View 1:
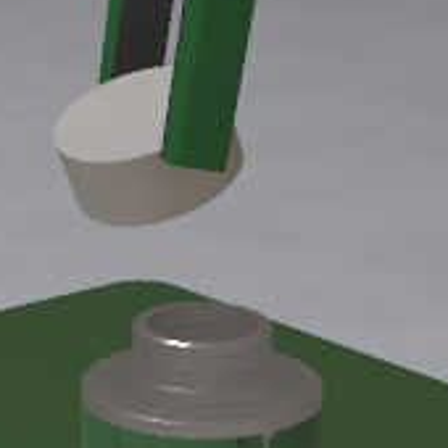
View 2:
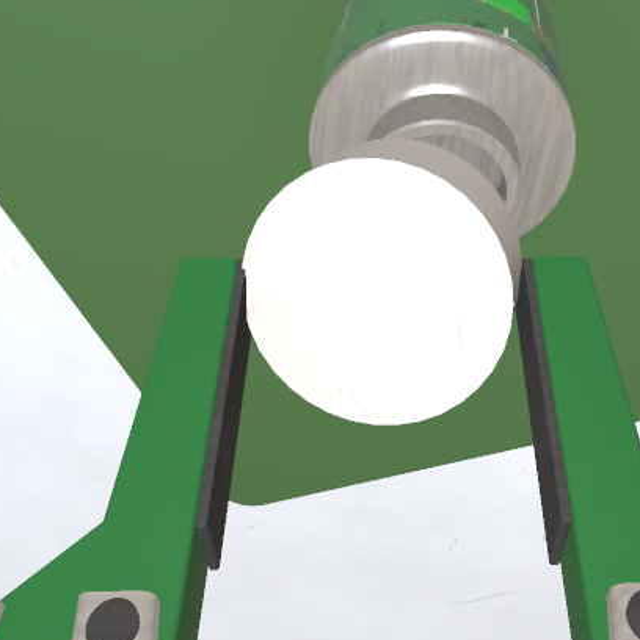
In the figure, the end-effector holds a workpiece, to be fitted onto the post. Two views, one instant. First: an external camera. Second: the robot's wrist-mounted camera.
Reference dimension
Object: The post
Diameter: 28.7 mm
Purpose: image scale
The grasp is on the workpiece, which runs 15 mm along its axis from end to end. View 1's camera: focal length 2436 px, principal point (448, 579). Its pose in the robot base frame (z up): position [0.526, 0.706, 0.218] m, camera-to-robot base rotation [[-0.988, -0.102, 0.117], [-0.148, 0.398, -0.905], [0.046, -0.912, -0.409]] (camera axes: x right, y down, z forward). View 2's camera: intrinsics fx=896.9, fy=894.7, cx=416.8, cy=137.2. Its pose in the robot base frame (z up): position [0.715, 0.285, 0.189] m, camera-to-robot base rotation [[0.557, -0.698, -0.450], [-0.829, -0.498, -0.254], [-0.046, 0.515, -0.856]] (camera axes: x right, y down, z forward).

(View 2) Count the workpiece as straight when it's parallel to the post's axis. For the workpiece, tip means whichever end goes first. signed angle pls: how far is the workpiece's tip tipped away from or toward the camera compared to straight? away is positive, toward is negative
+21°

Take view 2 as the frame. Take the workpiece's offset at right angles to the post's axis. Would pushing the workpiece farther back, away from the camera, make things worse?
No

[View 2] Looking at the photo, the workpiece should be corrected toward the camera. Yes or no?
No

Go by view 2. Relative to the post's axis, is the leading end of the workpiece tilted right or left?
Right

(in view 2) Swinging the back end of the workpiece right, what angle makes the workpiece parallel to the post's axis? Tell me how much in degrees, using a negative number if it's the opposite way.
9
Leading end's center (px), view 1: (160, 177)
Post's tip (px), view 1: (202, 322)
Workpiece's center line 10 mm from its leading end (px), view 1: (145, 134)
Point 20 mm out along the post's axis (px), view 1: (203, 228)
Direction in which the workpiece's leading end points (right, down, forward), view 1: [0.22, 0.74, 0.64]
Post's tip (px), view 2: (439, 191)
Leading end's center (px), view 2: (398, 259)
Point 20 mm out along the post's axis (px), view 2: (436, 264)
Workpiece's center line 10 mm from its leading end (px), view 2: (382, 282)
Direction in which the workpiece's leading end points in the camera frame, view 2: [0.18, -0.16, 0.97]
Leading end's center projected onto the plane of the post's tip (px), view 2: (410, 138)
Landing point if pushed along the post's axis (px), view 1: (161, 334)
